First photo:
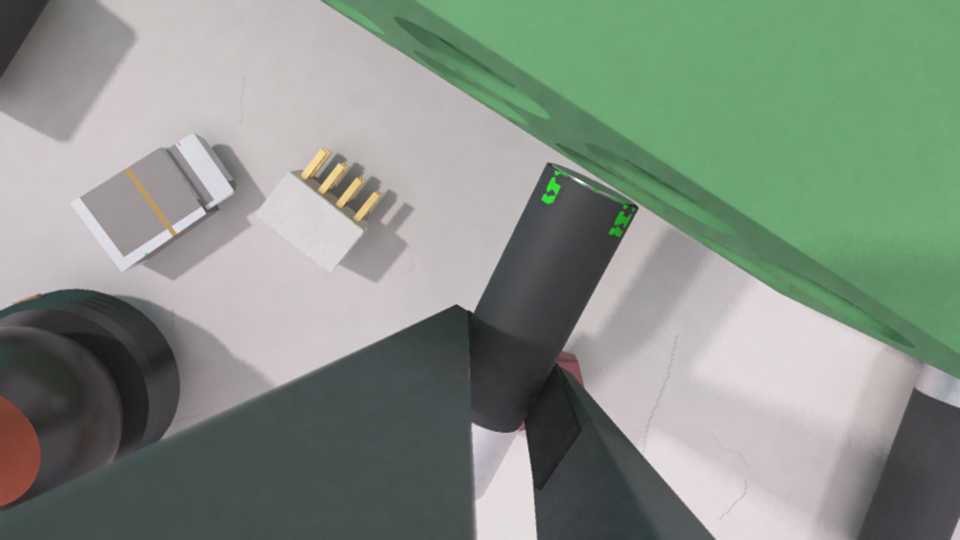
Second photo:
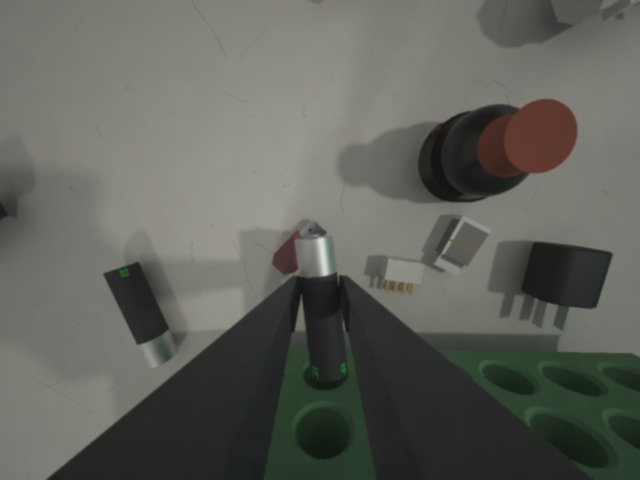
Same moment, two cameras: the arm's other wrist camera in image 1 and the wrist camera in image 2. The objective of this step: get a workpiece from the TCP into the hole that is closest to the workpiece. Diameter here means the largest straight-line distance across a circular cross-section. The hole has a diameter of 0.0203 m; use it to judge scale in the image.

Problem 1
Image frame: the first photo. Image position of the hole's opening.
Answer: [611, 177]

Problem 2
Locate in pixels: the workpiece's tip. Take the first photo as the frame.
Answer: [593, 183]

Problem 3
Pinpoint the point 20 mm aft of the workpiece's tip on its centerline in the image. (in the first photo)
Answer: [543, 280]

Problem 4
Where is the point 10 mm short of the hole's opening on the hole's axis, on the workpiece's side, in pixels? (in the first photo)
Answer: [580, 224]

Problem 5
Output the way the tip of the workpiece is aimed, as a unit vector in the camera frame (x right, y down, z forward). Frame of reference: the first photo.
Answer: [0.42, -0.87, -0.26]

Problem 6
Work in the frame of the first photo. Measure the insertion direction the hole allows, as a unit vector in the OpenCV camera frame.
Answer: [0.53, -0.84, -0.15]

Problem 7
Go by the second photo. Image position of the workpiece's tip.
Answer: [329, 369]

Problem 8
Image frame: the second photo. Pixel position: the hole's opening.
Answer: [324, 371]

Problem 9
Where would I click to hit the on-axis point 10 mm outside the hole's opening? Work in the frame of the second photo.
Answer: [324, 353]

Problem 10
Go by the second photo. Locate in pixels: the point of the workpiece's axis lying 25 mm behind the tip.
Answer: [323, 319]

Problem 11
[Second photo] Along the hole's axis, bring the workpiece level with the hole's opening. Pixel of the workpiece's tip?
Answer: [329, 374]

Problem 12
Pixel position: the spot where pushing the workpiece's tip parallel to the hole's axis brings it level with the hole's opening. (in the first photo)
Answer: [601, 171]

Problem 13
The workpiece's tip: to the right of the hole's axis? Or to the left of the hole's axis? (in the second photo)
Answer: Right

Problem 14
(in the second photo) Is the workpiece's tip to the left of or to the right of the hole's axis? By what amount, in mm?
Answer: 3 mm right

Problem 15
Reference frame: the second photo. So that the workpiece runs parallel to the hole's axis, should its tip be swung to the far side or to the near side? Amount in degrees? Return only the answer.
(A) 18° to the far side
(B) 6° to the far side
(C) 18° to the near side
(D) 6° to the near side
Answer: B

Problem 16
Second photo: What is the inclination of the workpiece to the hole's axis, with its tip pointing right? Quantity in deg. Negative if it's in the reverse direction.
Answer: 7

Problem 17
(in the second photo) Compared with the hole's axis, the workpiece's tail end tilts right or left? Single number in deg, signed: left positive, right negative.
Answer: 7

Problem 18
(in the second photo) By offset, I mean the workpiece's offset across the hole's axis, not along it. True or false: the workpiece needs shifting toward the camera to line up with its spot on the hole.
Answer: False

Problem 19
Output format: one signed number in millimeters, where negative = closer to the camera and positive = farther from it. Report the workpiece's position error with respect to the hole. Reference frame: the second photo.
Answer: -2
